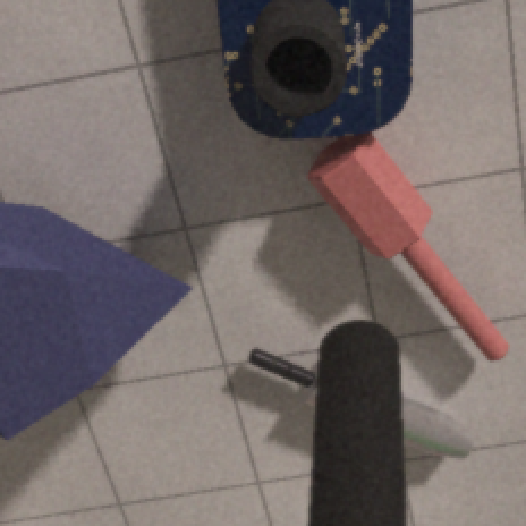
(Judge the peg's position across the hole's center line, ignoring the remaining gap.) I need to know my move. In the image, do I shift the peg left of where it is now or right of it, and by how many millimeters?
Left of it, 6.2 mm

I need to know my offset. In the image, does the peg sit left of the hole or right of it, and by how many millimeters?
Right of it, 6.2 mm

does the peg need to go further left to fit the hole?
yes

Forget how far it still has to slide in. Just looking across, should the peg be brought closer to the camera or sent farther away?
closer

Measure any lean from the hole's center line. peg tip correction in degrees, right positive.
-2.7
